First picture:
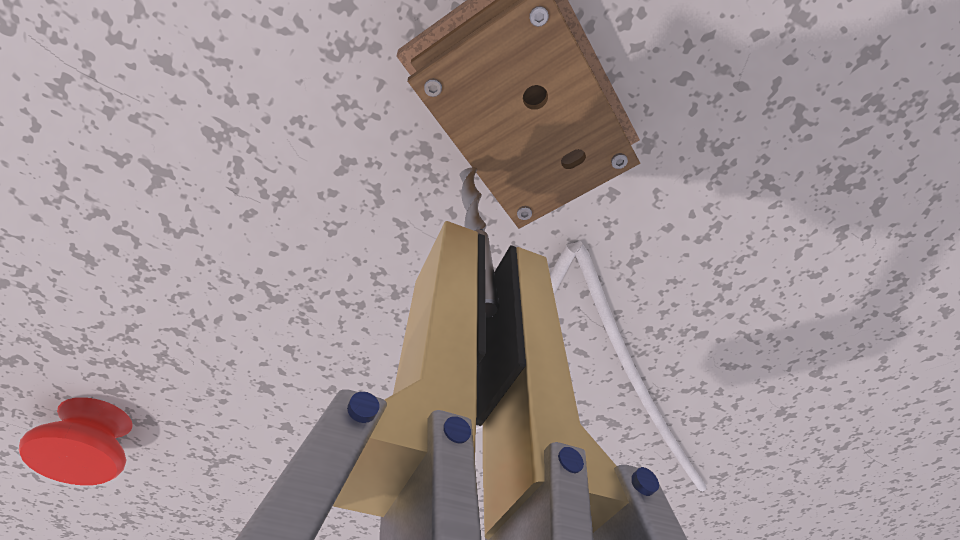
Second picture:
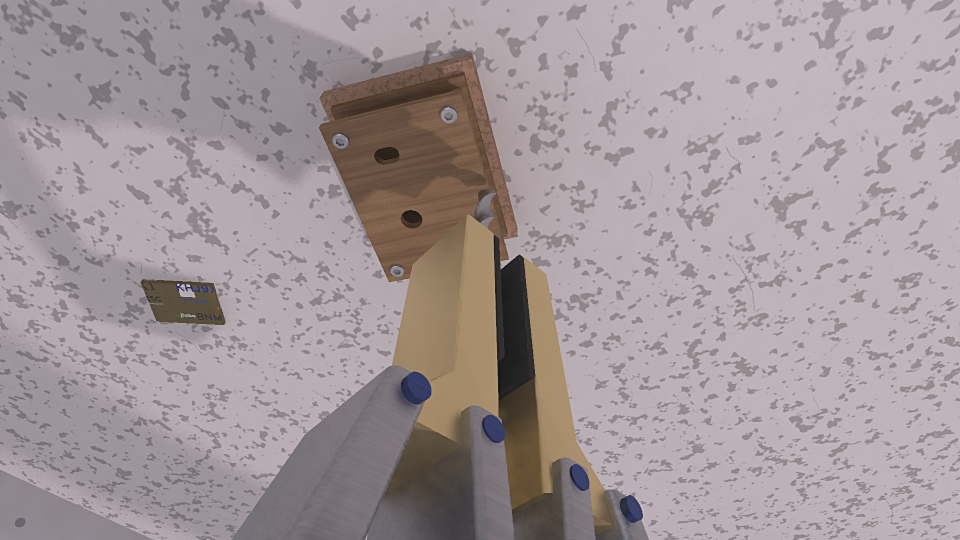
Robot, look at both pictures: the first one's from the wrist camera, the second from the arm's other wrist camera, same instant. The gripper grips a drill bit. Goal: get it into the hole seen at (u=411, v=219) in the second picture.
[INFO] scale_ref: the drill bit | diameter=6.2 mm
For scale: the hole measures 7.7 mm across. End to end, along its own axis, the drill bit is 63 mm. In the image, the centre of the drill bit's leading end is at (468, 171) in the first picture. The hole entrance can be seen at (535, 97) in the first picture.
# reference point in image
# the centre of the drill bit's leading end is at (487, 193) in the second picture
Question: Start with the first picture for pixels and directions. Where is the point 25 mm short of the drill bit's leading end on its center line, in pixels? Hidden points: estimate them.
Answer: (474, 217)

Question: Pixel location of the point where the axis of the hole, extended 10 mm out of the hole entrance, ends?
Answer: (539, 111)

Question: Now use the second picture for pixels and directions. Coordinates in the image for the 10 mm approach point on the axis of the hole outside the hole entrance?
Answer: (408, 235)

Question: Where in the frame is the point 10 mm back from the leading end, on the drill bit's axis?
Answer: (485, 208)

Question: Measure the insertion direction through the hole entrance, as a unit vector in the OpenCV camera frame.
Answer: [0.02, -0.61, 0.79]

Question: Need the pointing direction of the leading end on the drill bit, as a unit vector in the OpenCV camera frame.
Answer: [0.07, -0.58, 0.81]

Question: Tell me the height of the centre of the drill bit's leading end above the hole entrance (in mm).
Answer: 5.6 mm

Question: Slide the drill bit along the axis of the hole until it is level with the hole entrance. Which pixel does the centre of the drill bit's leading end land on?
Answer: (487, 184)

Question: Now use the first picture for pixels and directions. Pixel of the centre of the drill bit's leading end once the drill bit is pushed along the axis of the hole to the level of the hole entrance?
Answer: (468, 163)

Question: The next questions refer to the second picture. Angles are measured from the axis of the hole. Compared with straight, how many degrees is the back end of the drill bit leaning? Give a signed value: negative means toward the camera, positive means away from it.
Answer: -2°

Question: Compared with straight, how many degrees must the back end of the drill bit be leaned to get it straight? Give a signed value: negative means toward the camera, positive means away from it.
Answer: +2°

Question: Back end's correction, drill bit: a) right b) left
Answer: a

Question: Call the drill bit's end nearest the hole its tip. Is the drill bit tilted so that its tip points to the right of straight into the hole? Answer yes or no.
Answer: yes

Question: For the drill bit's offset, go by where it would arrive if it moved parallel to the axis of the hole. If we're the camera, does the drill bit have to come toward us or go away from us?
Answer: away from us

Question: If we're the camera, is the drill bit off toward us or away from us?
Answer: toward us
